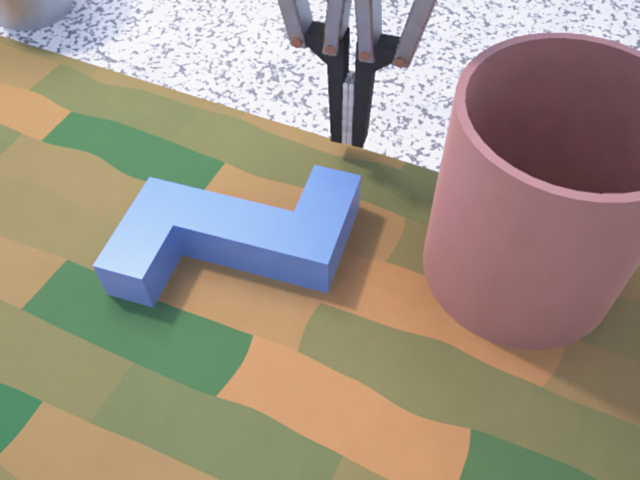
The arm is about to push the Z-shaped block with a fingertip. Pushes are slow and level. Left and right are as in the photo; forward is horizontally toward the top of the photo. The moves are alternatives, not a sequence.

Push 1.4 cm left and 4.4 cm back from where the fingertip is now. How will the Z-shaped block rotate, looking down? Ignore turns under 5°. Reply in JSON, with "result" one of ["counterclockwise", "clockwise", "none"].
{"result": "clockwise"}

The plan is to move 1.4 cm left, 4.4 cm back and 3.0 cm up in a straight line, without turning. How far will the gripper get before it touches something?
All the way

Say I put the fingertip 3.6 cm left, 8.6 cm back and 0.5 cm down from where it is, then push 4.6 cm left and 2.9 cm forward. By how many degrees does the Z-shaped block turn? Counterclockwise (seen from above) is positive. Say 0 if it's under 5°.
-10

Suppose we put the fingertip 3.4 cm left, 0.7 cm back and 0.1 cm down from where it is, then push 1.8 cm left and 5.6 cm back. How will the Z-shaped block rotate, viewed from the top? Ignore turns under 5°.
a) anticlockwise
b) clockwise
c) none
c

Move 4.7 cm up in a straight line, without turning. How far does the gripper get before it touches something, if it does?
All the way

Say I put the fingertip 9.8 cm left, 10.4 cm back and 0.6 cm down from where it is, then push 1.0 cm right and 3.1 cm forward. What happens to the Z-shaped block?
It slides, and turns clockwise by about 10° (seen from above).

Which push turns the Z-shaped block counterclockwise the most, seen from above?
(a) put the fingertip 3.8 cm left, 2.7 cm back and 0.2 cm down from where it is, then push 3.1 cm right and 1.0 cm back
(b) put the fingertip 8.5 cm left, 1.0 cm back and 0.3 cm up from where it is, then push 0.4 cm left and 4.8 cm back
(b)

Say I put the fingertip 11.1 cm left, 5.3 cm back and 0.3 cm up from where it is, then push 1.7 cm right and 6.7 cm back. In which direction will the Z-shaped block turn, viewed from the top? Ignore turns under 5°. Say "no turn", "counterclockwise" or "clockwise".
counterclockwise
